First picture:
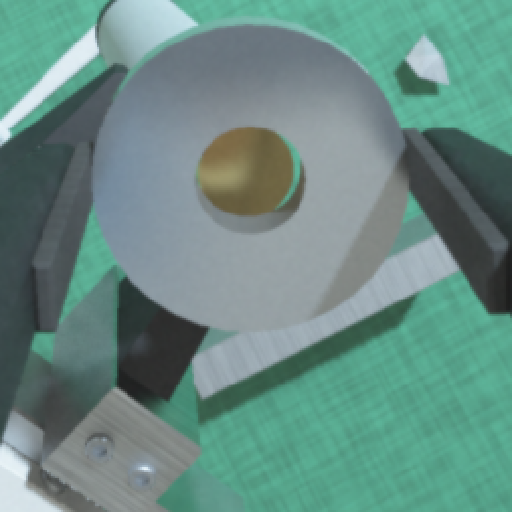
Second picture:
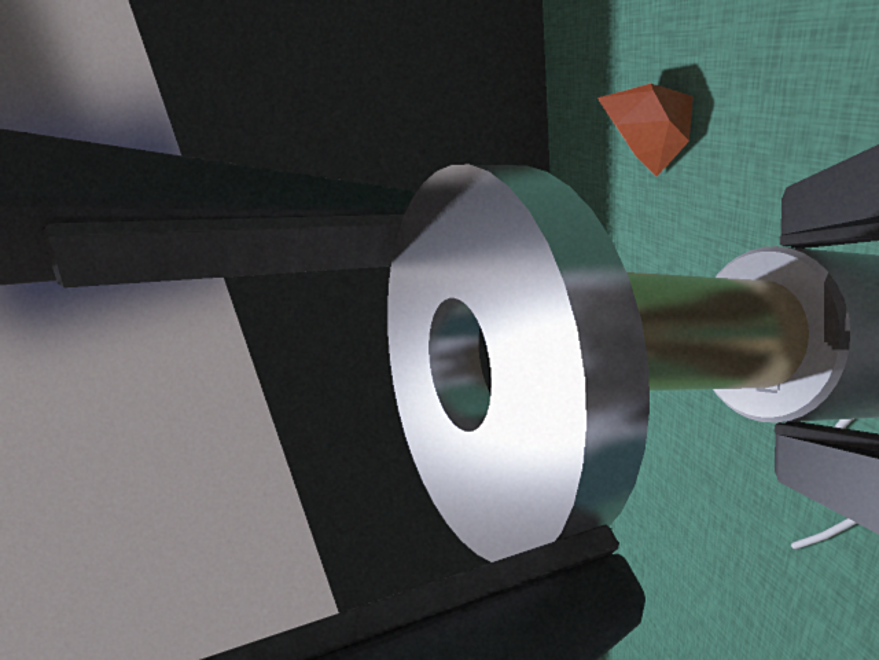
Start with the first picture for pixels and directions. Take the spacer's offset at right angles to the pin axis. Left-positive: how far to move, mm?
-1.3 mm
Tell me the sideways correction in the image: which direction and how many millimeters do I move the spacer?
Right, 1.3 mm
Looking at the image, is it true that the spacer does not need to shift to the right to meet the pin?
No
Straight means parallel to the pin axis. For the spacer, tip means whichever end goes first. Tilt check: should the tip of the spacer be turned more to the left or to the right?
left
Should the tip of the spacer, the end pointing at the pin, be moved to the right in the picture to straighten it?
No
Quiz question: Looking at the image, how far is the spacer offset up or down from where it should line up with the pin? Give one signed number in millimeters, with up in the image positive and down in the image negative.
+2.7 mm
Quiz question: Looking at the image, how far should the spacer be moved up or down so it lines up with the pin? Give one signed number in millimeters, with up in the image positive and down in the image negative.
-2.7 mm
